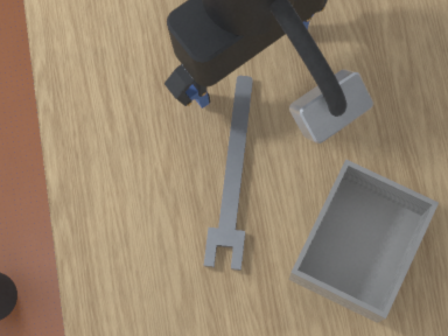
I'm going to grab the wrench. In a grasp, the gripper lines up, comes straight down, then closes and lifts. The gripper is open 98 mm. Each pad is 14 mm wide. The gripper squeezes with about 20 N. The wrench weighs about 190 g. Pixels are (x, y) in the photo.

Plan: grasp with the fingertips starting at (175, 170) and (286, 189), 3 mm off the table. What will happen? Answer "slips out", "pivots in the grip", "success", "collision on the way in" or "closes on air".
success
